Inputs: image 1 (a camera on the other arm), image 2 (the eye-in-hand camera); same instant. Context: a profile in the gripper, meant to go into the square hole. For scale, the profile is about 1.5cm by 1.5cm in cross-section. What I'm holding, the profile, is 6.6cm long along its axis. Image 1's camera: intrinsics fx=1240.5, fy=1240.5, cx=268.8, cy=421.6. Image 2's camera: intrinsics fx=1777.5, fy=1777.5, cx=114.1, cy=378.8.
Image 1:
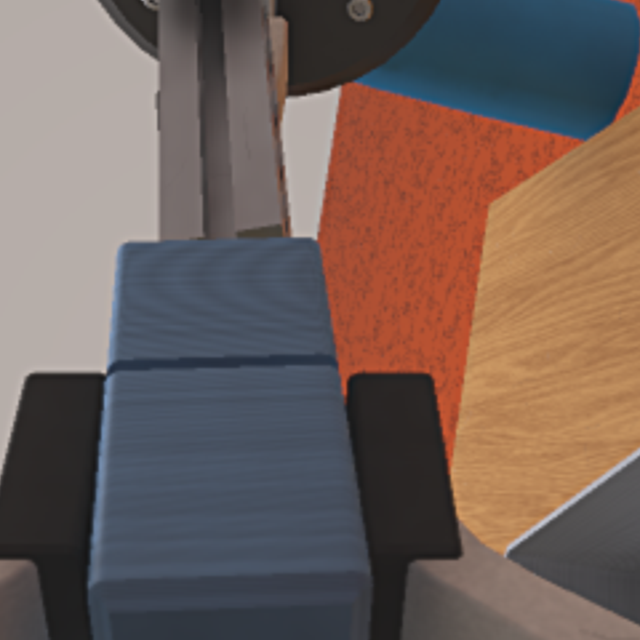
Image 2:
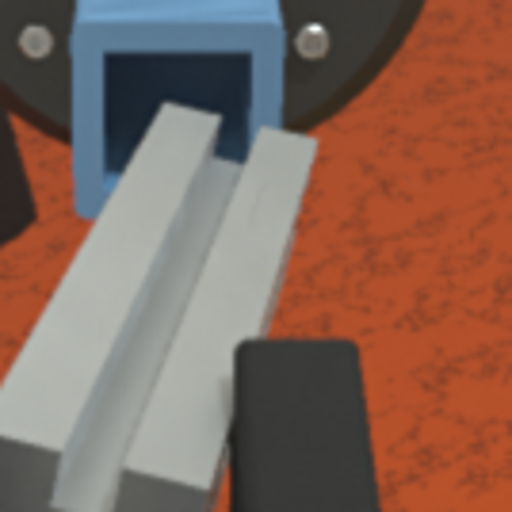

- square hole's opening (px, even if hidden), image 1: (221, 323)
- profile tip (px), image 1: (231, 279)
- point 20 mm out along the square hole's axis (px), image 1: (218, 231)
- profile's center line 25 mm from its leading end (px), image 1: (224, 154)
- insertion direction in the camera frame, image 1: [0.05, 0.63, -0.77]
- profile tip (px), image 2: (225, 193)
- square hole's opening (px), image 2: (176, 122)
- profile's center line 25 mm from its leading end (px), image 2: (181, 297)
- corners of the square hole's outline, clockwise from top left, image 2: (102, 50), (253, 51), (248, 192), (103, 191)
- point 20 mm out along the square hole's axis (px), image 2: (177, 192)
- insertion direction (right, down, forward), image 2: [0.03, -0.46, 0.89]
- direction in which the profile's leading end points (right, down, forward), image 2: [0.20, -0.44, 0.87]
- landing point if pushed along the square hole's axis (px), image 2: (220, 136)
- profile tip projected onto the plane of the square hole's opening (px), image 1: (235, 357)
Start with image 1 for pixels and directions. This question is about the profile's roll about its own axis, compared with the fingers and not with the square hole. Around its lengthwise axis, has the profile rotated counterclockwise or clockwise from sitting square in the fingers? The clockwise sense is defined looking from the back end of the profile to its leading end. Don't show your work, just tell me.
clockwise
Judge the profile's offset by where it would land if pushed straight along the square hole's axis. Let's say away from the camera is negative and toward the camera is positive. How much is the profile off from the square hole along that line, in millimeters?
-4.7 mm
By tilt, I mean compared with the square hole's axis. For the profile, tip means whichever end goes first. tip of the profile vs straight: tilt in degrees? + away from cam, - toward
+10°
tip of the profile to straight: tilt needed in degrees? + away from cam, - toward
-10°
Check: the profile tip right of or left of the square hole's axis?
right
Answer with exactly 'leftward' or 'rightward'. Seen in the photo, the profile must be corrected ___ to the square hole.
leftward
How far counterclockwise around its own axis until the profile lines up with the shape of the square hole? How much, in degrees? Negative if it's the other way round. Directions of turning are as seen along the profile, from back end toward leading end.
10
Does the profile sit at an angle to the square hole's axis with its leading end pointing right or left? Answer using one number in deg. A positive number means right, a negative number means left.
0
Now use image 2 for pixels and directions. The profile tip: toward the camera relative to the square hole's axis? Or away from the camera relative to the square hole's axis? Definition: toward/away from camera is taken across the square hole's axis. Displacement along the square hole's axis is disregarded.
away
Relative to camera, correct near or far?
Near
